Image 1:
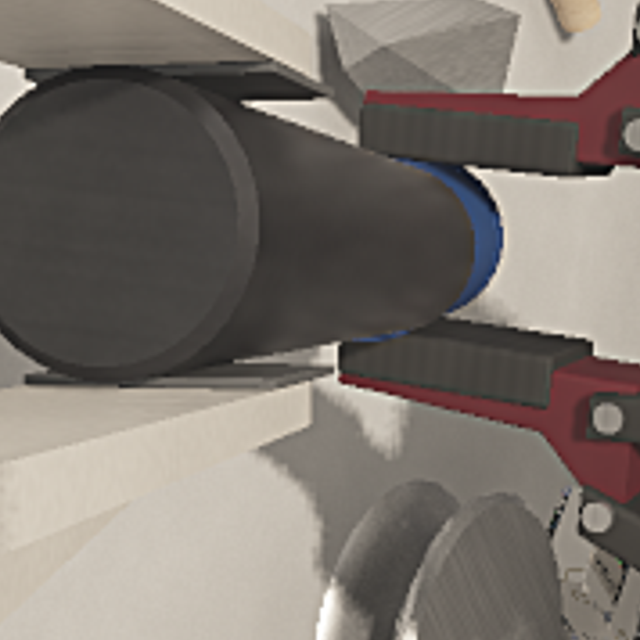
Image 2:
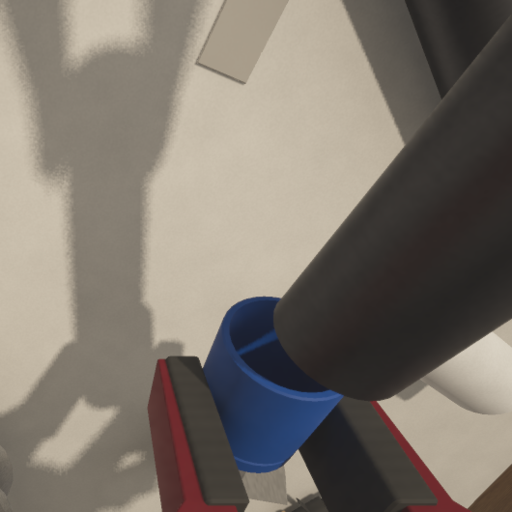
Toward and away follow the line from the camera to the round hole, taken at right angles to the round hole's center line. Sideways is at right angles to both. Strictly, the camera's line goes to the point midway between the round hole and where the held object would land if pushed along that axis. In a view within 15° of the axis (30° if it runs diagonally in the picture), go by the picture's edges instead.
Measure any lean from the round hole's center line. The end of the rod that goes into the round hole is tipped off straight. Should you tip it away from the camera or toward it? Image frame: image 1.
toward

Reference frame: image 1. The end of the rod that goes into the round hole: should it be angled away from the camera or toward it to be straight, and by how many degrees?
Toward the camera, 7°

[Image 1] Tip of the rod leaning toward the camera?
No

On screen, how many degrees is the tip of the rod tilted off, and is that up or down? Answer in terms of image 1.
4°, down

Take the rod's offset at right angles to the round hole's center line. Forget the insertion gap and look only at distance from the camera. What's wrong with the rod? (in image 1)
Too close to the camera.
